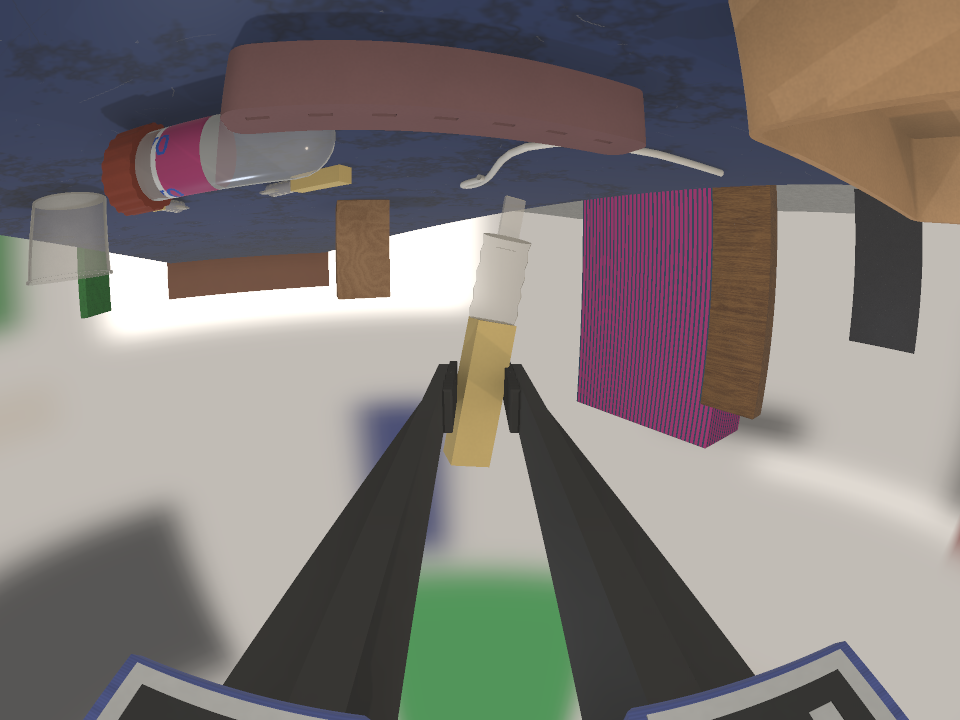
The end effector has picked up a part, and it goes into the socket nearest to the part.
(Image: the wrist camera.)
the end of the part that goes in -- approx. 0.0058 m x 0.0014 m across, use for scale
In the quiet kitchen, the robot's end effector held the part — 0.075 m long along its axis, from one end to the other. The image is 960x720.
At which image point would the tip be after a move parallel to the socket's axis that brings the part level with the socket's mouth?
(514, 120)
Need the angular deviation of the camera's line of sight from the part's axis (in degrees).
77 degrees
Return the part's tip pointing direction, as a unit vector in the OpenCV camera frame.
[0.18, -0.97, -0.16]
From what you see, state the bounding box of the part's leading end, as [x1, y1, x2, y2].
[504, 195, 526, 201]
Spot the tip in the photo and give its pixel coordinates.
(515, 198)
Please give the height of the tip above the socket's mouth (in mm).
23.1 mm
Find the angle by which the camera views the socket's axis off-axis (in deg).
71 degrees
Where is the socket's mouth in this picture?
(504, 124)
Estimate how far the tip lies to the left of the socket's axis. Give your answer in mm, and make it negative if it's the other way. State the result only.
-3.1
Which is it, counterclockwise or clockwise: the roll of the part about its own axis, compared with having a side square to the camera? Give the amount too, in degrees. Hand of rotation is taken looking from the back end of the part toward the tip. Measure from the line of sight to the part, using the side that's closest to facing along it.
Clockwise, 20 degrees
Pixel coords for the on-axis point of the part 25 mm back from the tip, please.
(498, 286)
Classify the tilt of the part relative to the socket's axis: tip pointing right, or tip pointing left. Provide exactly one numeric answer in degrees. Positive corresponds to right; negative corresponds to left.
+10
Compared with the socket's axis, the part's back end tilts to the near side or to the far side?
Near side
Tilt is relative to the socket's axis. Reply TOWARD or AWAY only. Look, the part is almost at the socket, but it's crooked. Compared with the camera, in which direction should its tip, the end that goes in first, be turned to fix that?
TOWARD
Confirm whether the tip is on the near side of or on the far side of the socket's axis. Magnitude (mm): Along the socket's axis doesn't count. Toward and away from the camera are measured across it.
Near side, 3.9 mm
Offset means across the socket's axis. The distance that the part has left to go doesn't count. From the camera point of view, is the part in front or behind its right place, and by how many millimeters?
In front, 3.9 mm
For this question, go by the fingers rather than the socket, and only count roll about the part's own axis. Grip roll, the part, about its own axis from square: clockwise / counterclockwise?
Clockwise
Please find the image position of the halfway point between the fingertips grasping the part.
(480, 378)
